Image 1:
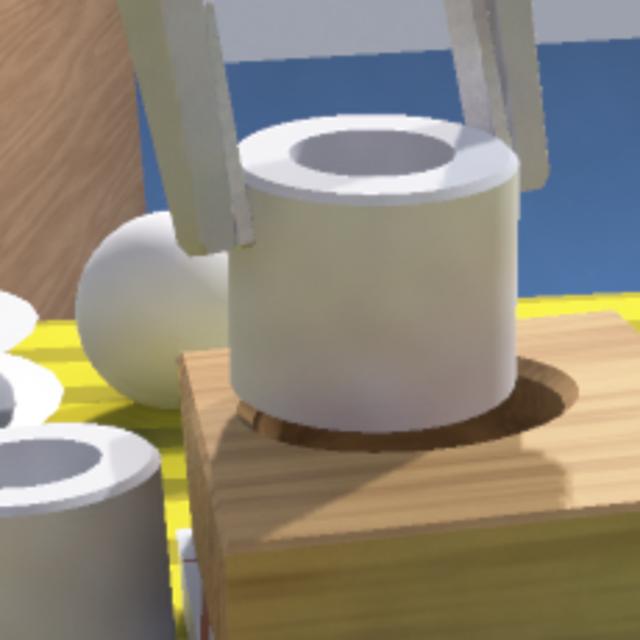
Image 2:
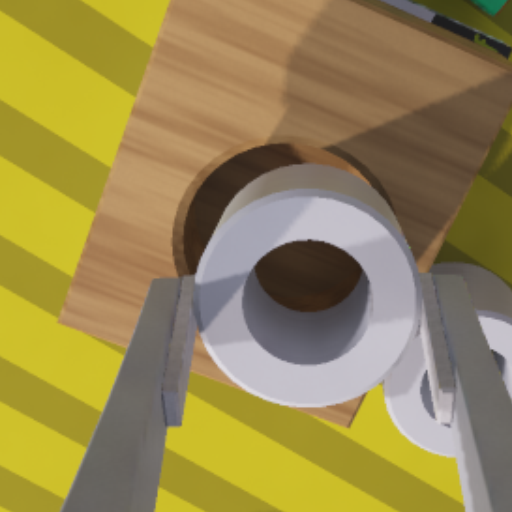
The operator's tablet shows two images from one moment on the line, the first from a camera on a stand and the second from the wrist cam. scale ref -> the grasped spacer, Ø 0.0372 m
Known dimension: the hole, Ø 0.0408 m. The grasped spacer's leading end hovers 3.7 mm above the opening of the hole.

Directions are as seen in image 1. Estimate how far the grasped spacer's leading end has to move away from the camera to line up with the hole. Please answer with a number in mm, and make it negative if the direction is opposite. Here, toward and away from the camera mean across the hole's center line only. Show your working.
Image 1: leading end at (371, 375), hole at (406, 397)
Image 2: leading end at (308, 259), hole at (286, 247)
Let g be the gap along the axis, d the offset away from image 1's camera, and s the offset to the right in image 1
s ≈ -4.3 mm
In image 1 it looks 3.2 mm out along the axis: 0.96 g + 0.29 d = 3.2
In image 2 it looks 2.1 mm out along the axis: 0.34 g + 0.84 d - 0.43 s = 2.1
Solving: g = 3.7 mm, d = -1.2 mm
So: 1.2
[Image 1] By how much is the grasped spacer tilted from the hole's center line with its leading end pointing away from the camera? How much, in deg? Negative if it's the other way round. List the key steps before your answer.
If it were straight, the grasped spacer would be seen about 74° from end-on
It's seen about 68° from end-on
Its rear end leans 74 - 68 = 6° towards the camera, so its leading end points away from the camera
So: 6
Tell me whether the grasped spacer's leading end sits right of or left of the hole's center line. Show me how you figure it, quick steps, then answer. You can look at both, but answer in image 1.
Leading end at (371, 375), hole at (406, 397)
Gap along the axis ≈ 3.7 mm
Pushed straight in, it lands at (373, 402)
Its miss has a component of 33.3 px left
Scale that way ≈ 7.68 px/mm
Offset = 33.3 / 7.68 = 4.3 mm
So: Left
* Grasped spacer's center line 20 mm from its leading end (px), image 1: (371, 228)
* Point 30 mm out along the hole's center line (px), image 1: (391, 173)
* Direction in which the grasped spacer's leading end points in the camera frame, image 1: [0.01, 0.97, 0.25]
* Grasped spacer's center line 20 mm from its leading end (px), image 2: (308, 287)
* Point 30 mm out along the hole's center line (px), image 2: (283, 308)
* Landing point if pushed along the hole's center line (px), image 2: (308, 253)
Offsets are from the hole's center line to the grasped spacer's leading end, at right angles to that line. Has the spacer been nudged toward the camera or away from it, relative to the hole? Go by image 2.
Away from it
